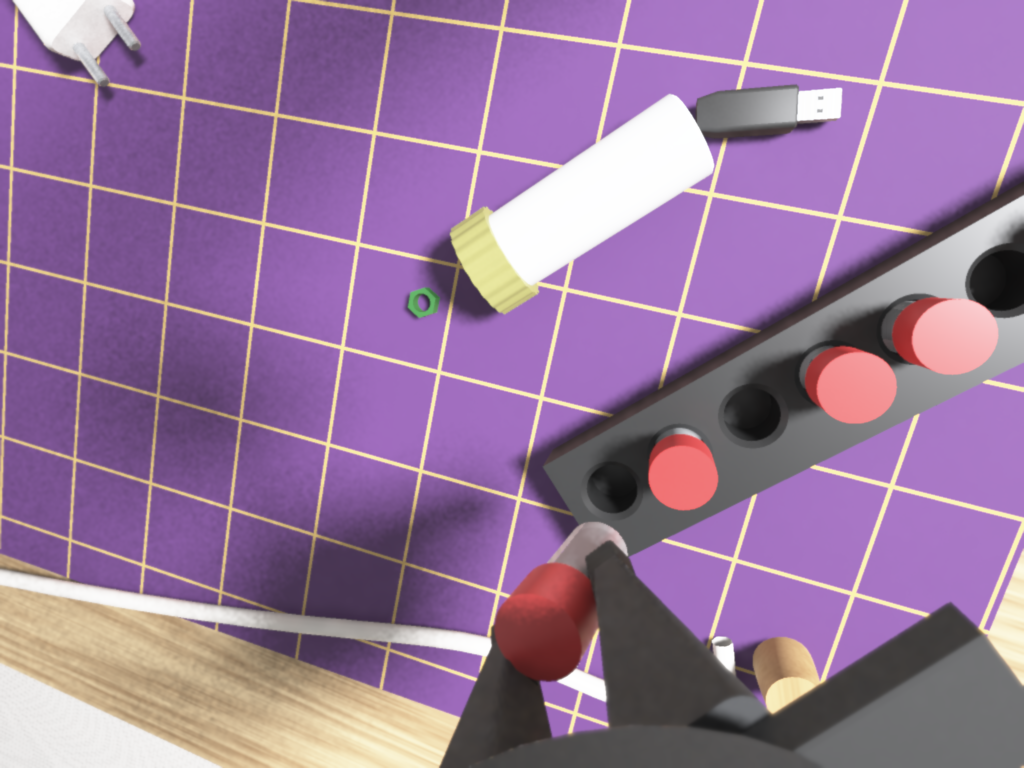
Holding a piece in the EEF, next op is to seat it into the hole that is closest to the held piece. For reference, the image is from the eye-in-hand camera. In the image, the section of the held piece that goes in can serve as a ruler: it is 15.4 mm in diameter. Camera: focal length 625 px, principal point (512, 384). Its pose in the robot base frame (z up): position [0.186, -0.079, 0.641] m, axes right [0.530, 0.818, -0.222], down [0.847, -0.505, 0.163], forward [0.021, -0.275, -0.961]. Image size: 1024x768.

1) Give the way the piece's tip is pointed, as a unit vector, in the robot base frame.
[0.09, 0.18, -0.98]
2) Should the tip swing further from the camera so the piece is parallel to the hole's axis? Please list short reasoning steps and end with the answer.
Tip at (598, 548)
30 mm back along its center line: (558, 607)
If it were straight, that would be at (586, 608)
The difference has a component of 7.9 px further from the camera
At about 4.33 px/mm, that's 7.9 / 4.33 = 1.8 mm
Its rear end leans asin(1.8 / 30) = 3° that way, so its tip points nearer to the camera
Answer: Yes
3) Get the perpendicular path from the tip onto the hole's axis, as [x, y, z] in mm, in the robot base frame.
[0.3, 0.0, 0.0]
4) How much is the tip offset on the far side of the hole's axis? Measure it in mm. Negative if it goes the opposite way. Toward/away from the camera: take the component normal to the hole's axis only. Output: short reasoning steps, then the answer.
Tip at (598, 548), hole at (611, 491)
Gap along the axis ≈ 45.6 mm
Pushed straight in, it lands at (611, 490)
Its miss has a component of 0.7 px nearer to the camera
Scale that way ≈ 2.92 px/mm
Offset = 0.7 / 2.92 = 0.2 mm
Answer: -0.2
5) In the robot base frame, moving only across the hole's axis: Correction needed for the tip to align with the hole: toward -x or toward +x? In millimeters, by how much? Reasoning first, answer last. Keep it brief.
Move to the right ≈ 0.2 mm, along [0.68, 0.74, 0.00]
Move further from the camera ≈ 0.3 mm, along [0.74, -0.68, 0.00]
x: 0.2 × 0.68 + 0.3 × 0.74 = 0.4 mm
Answer: +x, 0.4 mm
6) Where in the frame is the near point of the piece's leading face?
(603, 524)
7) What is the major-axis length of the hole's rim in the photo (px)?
52 px
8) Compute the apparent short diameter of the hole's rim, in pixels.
48 px
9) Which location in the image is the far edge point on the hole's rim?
(606, 514)
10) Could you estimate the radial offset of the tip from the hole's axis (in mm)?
0.3 mm
